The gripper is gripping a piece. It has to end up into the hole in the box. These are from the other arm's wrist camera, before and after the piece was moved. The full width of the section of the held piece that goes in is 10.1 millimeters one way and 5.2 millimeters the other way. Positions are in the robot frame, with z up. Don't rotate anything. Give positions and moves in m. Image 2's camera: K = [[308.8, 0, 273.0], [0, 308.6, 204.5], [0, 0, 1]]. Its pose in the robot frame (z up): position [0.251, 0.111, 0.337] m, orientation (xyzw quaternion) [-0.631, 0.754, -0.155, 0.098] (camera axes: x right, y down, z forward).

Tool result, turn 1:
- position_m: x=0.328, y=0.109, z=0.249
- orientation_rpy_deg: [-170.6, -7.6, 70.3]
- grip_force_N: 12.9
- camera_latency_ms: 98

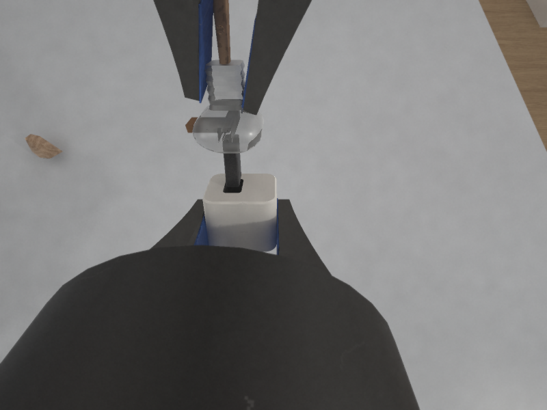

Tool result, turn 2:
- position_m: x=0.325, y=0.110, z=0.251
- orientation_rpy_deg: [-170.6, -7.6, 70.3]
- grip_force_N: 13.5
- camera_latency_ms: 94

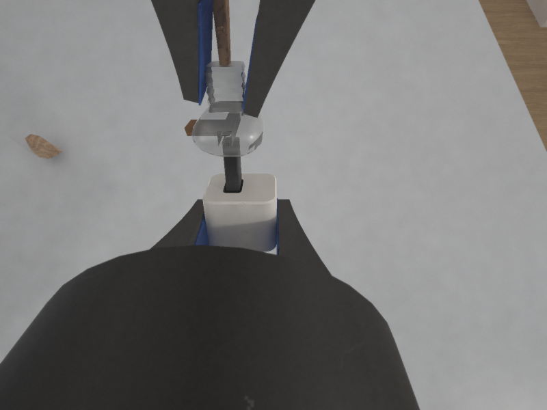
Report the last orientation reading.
[-170.6, -7.6, 70.3]
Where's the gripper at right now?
x=0.325, y=0.110, z=0.251
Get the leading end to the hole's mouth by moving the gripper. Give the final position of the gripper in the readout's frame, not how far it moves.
x=0.325, y=0.110, z=0.251
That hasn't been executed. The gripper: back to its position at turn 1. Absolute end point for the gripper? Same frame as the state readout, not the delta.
x=0.328, y=0.109, z=0.249
